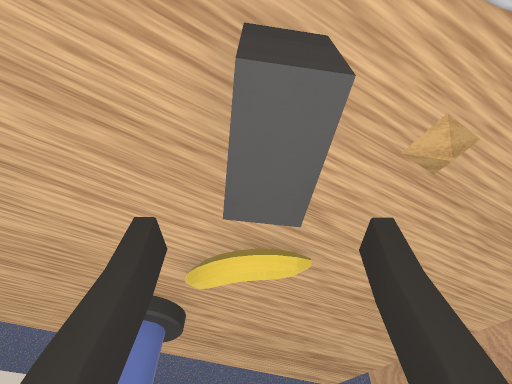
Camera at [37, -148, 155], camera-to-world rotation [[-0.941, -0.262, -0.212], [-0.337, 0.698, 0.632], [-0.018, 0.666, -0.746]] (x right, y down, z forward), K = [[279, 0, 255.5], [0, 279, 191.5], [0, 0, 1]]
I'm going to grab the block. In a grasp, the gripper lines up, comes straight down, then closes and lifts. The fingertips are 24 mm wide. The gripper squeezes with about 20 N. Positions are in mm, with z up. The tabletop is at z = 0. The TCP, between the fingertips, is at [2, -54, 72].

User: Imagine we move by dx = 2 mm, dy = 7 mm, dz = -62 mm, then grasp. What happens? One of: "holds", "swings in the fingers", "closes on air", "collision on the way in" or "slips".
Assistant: holds

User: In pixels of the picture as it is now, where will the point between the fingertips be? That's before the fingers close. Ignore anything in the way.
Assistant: [255, 164]

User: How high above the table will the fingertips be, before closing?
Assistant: 10 mm

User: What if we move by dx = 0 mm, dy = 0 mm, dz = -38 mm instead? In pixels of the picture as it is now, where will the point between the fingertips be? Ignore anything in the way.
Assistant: [262, 181]

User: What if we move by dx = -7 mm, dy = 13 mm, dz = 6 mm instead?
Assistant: [266, 264]

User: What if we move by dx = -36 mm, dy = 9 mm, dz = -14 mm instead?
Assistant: [318, 240]

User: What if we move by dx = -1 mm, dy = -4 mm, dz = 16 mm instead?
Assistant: [269, 261]

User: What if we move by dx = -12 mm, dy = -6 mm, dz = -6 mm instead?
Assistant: [290, 222]

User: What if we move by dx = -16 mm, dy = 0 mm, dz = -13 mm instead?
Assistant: [291, 221]

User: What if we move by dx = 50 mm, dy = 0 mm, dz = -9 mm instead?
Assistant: [156, 193]

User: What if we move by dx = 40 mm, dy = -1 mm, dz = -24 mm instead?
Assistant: [187, 176]
